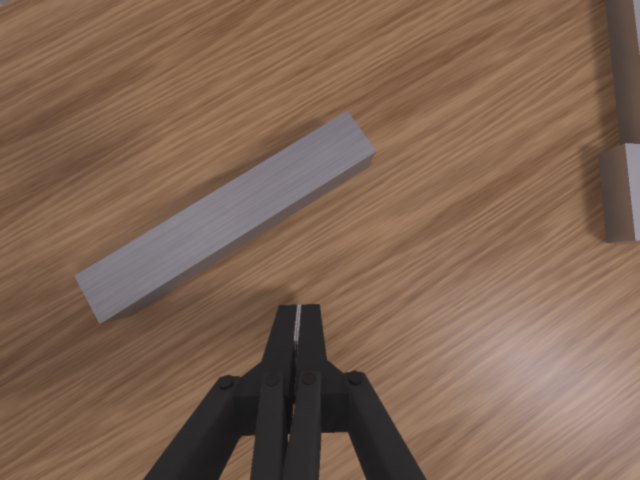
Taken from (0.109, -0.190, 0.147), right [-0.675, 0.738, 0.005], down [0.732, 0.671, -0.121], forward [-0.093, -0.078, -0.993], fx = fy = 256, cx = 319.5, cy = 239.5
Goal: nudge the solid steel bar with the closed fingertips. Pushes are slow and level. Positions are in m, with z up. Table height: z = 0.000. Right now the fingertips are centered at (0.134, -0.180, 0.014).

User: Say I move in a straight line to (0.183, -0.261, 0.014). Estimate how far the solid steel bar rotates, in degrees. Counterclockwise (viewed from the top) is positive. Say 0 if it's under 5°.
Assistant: -14

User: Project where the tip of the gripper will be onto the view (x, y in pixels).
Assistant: (119, 283)

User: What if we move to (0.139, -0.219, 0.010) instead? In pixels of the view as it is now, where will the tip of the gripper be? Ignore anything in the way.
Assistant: (240, 273)
